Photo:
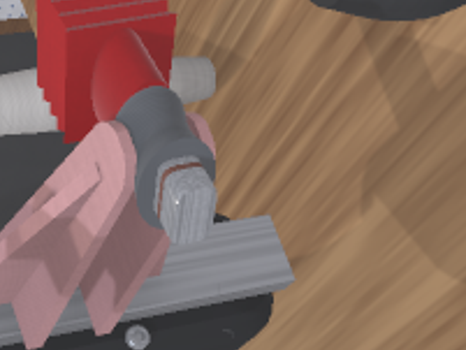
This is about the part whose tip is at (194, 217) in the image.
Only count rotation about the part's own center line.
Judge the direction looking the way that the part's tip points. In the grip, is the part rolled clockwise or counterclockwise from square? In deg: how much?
10° clockwise
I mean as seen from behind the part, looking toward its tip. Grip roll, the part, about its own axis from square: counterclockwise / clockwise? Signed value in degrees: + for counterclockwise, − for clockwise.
-10
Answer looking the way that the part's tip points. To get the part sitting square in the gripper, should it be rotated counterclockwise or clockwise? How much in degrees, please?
10° counterclockwise
